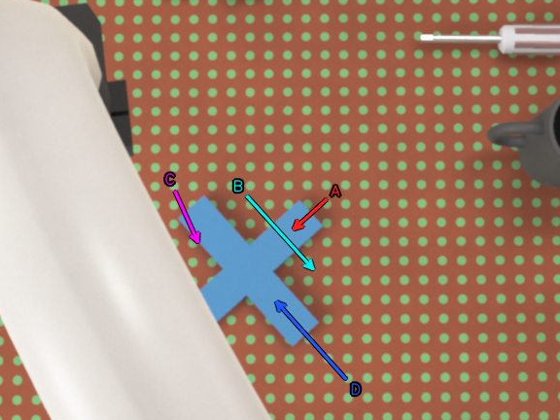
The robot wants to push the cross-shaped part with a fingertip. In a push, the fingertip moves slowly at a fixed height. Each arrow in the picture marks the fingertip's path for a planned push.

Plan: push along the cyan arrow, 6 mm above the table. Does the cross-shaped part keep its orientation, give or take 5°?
No
